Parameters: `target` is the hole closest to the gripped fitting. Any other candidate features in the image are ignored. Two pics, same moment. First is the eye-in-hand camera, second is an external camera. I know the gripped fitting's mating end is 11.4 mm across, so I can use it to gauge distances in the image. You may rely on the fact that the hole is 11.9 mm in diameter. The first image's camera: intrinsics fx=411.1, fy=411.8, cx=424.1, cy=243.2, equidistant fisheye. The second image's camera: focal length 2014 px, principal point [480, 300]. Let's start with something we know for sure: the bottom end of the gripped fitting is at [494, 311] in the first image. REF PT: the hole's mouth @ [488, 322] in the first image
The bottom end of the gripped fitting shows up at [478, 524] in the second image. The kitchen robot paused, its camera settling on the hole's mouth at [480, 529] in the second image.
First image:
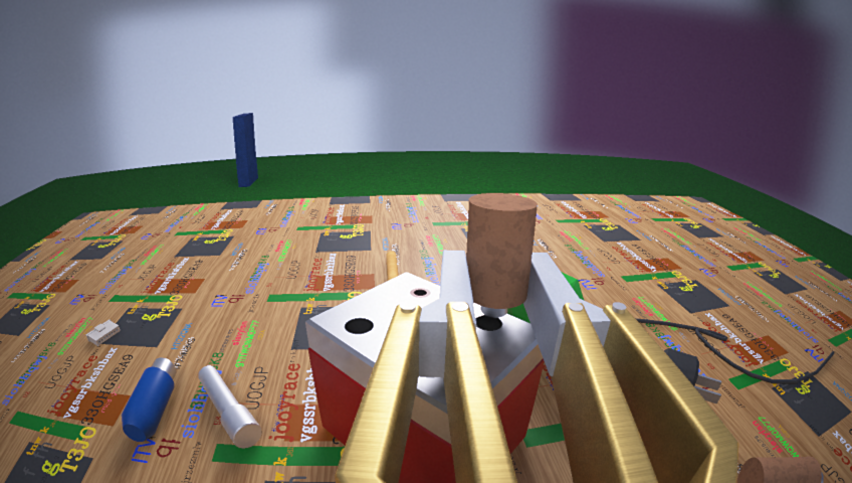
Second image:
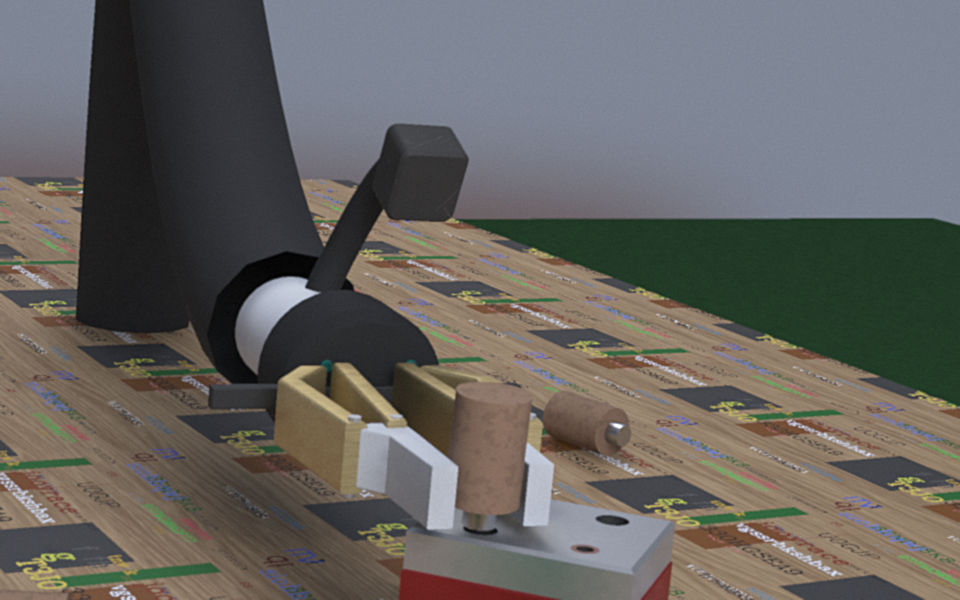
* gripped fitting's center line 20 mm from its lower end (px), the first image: [498, 266]
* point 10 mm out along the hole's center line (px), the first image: [490, 301]
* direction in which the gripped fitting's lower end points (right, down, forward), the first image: [-0.01, 0.94, 0.35]
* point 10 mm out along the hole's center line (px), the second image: [483, 500]
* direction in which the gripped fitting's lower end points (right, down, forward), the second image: [-0.11, 0.97, 0.23]
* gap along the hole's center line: 3.0 mm
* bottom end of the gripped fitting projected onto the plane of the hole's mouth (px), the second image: [477, 533]
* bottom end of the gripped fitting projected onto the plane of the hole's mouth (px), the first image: [493, 317]
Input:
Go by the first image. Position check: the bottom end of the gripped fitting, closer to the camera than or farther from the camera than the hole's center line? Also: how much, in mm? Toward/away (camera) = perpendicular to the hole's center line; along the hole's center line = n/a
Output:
4.3 mm farther
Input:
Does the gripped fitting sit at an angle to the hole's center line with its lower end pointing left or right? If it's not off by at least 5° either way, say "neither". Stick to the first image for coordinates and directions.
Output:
neither
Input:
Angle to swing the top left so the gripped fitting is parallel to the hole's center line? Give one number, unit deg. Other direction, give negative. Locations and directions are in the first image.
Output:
-0.9
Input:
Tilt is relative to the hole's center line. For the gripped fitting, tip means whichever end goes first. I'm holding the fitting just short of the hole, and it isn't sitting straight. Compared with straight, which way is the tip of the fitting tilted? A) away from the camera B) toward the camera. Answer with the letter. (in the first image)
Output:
B
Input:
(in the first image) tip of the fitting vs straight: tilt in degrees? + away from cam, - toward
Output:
-2.1°
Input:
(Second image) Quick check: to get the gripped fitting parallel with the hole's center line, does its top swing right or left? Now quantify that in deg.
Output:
1.3° left
